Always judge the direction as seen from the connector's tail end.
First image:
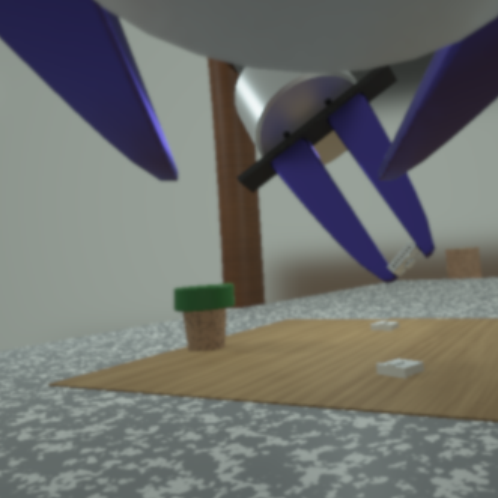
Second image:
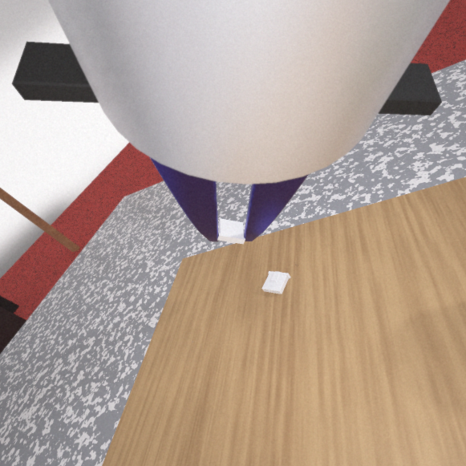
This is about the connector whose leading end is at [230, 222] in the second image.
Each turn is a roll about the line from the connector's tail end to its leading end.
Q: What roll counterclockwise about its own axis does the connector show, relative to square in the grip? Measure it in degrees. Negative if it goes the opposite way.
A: -14
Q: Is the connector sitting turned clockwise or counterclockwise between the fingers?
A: clockwise
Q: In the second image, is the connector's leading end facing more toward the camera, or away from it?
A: away
